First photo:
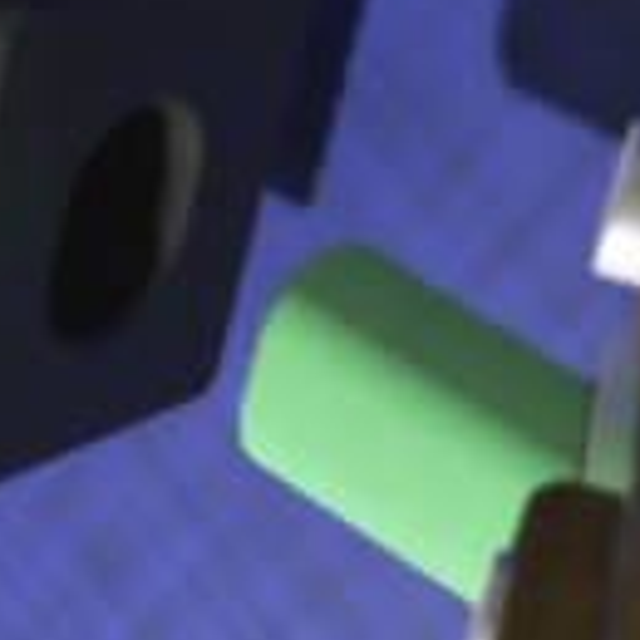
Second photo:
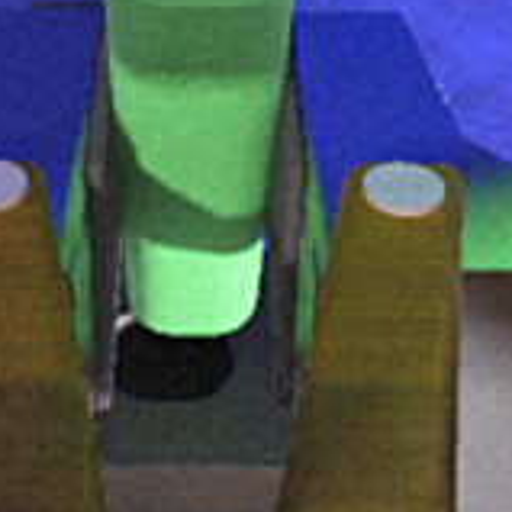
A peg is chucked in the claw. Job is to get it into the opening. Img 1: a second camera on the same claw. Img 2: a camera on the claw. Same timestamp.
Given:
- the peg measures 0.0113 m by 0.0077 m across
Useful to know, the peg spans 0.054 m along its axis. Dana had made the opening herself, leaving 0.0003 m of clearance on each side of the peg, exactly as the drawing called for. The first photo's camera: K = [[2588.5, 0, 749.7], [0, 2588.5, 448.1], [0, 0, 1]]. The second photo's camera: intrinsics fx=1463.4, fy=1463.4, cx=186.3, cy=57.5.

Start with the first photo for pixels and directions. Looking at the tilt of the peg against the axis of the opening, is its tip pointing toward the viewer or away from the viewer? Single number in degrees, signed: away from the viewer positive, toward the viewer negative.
2
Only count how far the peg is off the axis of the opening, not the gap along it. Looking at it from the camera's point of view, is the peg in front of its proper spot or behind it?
behind
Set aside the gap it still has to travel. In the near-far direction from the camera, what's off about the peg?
It's too far from the camera.
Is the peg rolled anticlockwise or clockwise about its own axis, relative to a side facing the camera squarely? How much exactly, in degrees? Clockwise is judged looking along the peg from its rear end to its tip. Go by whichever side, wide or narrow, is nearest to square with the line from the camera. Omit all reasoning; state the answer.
33 deg anticlockwise
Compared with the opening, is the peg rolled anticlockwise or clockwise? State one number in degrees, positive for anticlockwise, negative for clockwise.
0
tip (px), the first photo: (297, 343)
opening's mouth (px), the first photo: (125, 226)
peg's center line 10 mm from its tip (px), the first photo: (471, 453)
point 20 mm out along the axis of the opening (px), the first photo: (484, 440)
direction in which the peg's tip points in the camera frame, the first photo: [-0.81, -0.49, 0.32]
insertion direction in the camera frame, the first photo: [-0.83, -0.48, 0.29]
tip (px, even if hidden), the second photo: (191, 294)
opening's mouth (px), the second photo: (169, 354)
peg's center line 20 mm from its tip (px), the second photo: (194, 199)
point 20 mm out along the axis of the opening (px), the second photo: (166, 264)
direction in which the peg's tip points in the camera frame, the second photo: [-0.01, 0.51, 0.86]
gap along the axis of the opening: 8.7 mm
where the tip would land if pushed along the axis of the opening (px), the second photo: (191, 332)
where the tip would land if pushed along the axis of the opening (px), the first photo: (149, 255)
